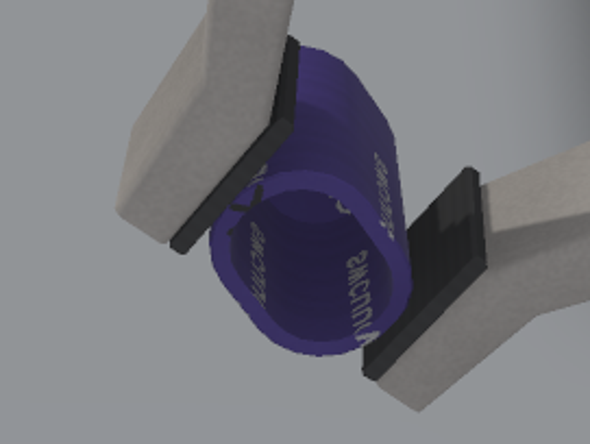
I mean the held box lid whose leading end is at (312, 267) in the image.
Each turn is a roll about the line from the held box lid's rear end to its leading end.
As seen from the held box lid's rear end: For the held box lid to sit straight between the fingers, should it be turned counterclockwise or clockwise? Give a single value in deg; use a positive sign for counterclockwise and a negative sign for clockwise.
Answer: -19.9
